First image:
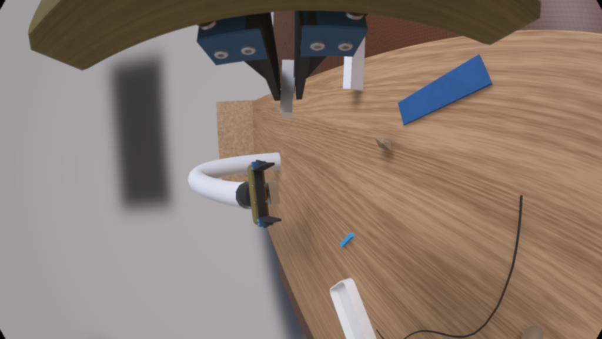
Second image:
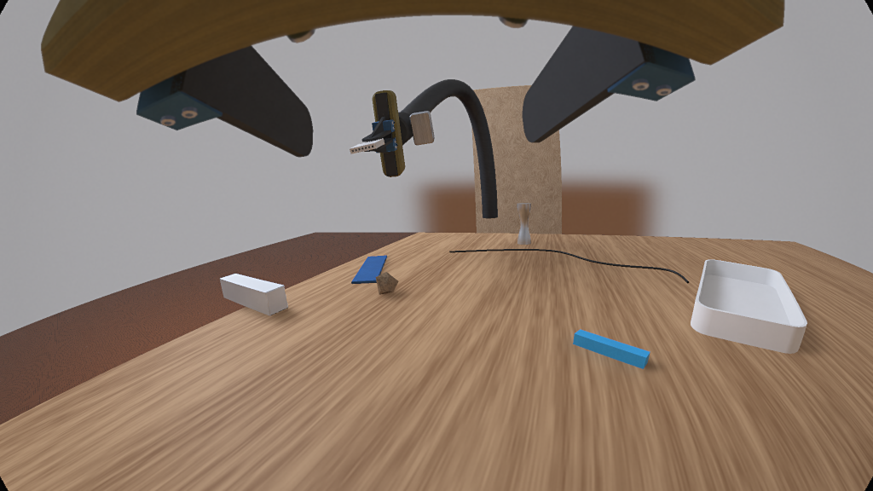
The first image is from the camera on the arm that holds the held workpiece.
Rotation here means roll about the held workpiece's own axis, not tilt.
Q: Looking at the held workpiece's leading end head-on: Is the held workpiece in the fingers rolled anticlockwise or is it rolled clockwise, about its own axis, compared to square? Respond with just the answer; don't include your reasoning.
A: Anticlockwise
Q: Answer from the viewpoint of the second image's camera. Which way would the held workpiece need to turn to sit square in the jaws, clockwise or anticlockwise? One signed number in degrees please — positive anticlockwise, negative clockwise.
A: -5
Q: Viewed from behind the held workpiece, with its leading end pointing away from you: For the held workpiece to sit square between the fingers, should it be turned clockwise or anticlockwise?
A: Anticlockwise
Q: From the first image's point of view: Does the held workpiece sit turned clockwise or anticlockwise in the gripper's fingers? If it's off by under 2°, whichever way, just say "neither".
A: Clockwise
